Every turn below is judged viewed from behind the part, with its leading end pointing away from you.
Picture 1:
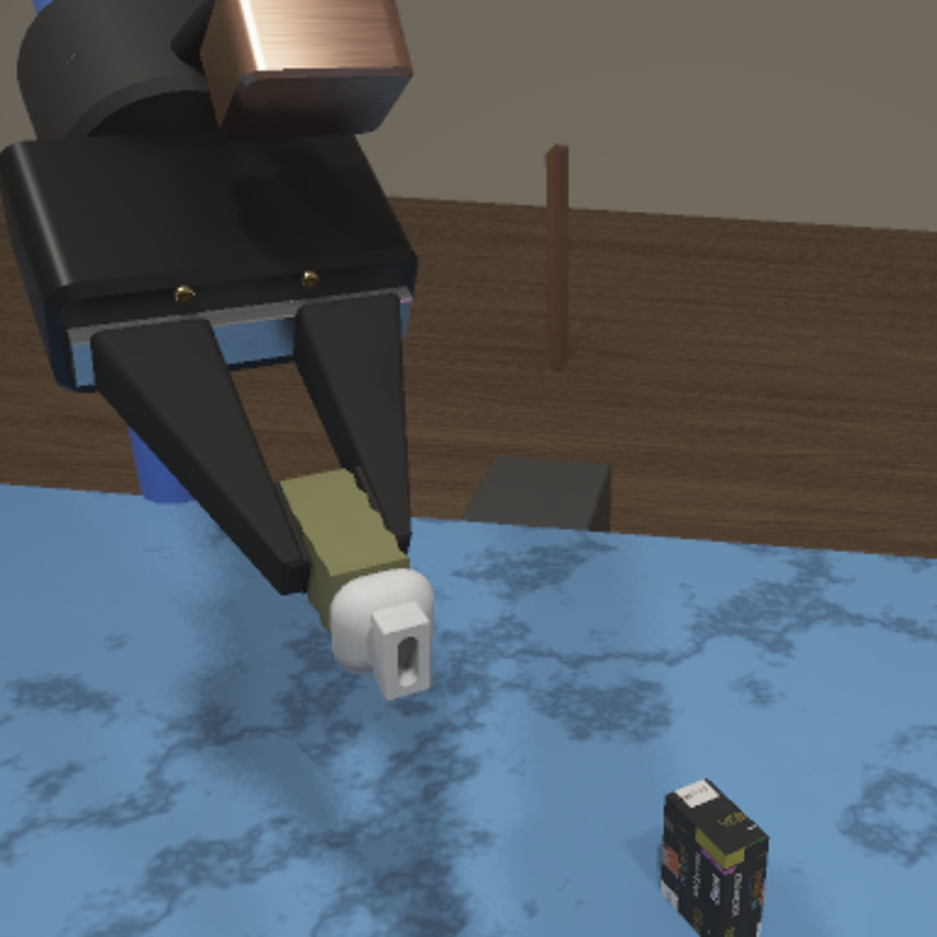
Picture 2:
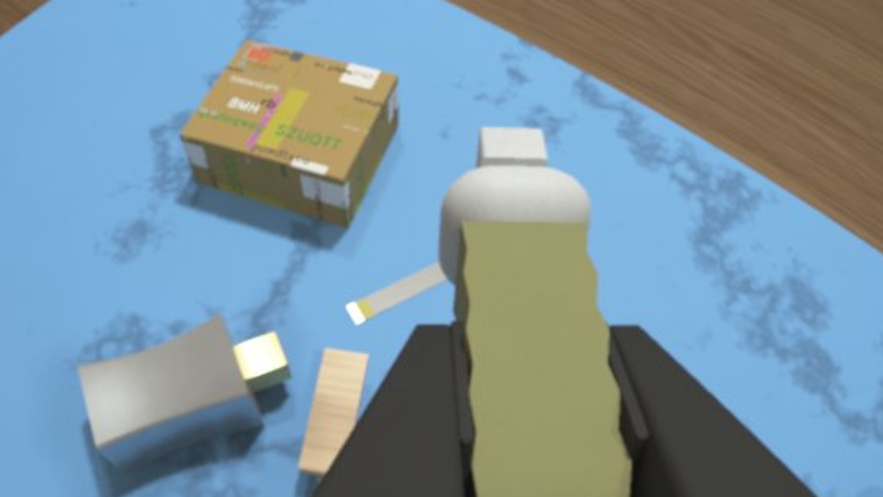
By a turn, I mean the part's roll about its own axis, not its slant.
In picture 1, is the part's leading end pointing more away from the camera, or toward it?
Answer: toward
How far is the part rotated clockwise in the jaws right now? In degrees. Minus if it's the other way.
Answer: 0.0
